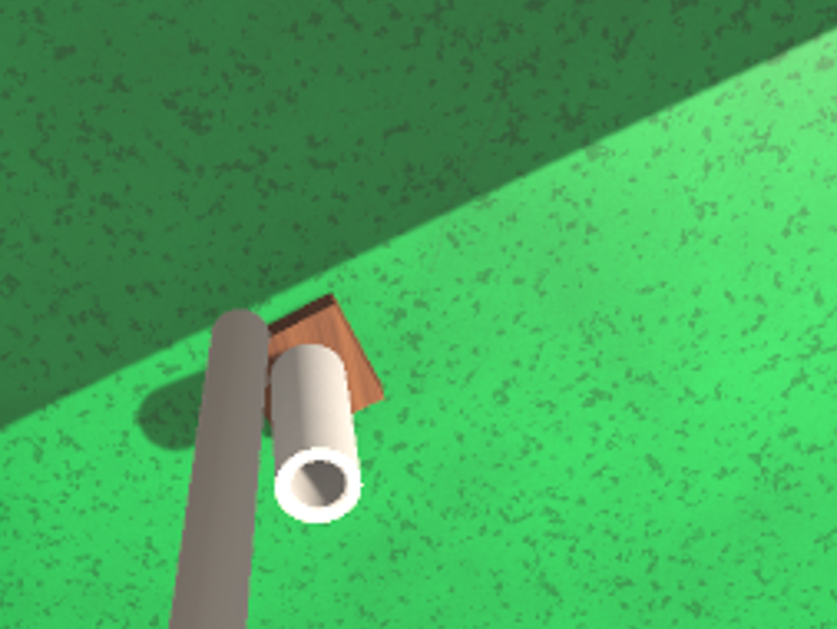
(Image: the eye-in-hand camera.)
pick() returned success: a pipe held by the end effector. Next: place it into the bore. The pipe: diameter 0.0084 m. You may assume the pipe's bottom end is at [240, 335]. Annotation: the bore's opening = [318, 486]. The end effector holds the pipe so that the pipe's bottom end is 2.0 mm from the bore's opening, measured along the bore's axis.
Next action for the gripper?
Swing the pipe's tail end 4° to the right and 4° nearer to the camera, pivoting on its tip. Move the pipe 10.4 mm to the right and 27.3 mm further from the camera. Then push it straight in.
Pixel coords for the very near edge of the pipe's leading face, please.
[238, 309]
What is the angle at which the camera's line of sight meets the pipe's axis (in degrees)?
29°
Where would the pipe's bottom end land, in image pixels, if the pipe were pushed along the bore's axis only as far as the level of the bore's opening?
[240, 329]
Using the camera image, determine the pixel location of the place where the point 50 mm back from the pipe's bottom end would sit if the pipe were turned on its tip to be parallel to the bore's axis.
[241, 524]
